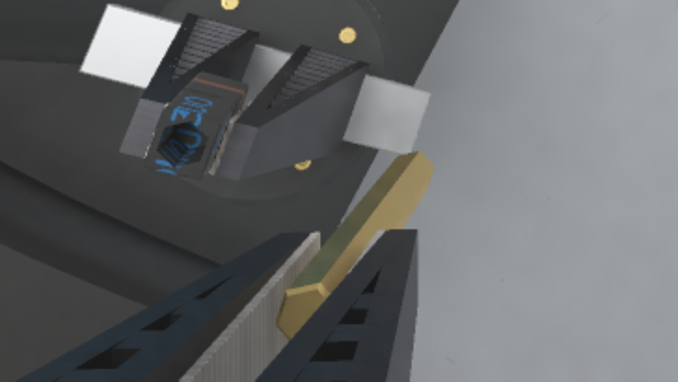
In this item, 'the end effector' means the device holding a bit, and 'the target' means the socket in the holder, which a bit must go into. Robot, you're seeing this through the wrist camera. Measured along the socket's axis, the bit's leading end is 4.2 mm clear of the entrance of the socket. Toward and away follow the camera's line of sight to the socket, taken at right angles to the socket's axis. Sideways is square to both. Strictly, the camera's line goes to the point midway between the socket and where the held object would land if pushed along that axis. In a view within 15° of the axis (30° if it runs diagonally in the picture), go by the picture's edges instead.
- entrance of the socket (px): [182, 144]
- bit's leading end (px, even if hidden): [413, 171]
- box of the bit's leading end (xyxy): [395, 153, 431, 189]
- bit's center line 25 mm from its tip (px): [373, 226]
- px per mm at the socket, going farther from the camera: 6.3
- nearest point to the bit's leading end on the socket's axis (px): [175, 153]
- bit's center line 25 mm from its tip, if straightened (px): [410, 236]

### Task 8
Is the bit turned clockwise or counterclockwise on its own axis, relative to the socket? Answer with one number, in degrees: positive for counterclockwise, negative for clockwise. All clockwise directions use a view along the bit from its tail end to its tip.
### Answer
1

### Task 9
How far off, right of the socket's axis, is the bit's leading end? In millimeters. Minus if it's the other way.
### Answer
36

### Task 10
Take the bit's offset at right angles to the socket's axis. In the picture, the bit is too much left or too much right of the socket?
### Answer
Too much right

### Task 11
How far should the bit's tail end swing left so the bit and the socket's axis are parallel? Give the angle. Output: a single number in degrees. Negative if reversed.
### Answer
-12
